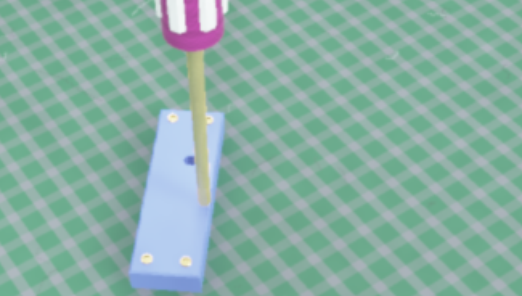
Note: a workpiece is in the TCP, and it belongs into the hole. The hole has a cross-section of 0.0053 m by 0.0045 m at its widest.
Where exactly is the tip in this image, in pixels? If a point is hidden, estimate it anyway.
[204, 202]

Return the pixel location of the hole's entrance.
[190, 160]

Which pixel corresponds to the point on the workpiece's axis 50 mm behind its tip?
[197, 99]

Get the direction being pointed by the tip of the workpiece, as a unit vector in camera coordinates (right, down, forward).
[0.04, 0.56, 0.83]

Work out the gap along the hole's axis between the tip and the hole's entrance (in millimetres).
1.8 mm

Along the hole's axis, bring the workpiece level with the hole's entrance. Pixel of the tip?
[204, 205]

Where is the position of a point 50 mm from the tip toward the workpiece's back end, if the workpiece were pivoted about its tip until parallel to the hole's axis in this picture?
[197, 99]

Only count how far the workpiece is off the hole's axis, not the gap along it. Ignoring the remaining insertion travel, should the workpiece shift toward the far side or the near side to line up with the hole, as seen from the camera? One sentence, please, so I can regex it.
It should shift toward the far side.

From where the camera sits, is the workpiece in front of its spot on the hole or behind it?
in front

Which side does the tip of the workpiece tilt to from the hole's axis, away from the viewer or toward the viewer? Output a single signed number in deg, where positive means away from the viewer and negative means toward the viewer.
0.0

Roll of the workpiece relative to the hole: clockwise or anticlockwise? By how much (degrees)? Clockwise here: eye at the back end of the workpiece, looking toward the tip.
Unclear from this view: probably between 6.0° clockwise and 32.0° anticlockwise. I'd look again from closer, or from another side.

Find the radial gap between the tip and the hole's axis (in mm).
22.7 mm
